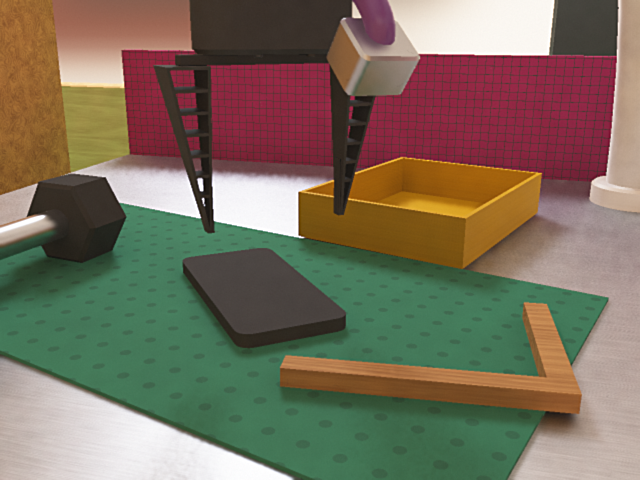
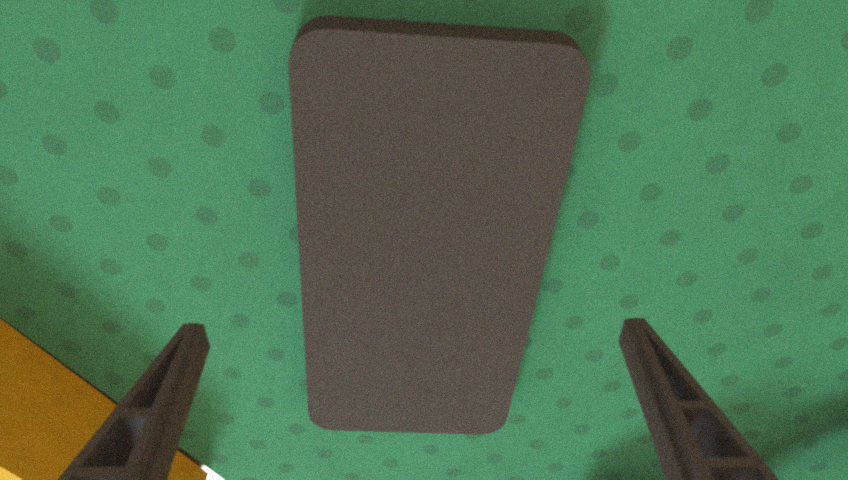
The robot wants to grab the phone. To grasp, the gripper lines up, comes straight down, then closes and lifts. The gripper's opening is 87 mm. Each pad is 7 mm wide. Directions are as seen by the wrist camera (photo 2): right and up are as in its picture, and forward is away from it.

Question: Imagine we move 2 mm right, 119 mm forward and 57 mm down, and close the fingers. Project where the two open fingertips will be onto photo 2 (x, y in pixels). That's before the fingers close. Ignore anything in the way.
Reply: (314, 435) and (534, 432)

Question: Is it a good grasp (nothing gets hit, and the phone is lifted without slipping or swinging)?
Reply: No

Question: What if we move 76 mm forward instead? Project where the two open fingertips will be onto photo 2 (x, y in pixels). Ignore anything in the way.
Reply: (285, 300) and (550, 297)

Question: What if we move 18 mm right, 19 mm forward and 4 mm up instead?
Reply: (311, 306) and (673, 301)

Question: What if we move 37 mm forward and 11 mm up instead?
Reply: (253, 271) and (579, 268)

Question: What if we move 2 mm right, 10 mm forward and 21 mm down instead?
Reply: (233, 419) and (617, 414)

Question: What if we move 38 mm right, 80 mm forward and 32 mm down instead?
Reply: (403, 395) and (663, 391)

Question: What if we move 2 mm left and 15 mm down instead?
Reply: (200, 407) and (613, 401)
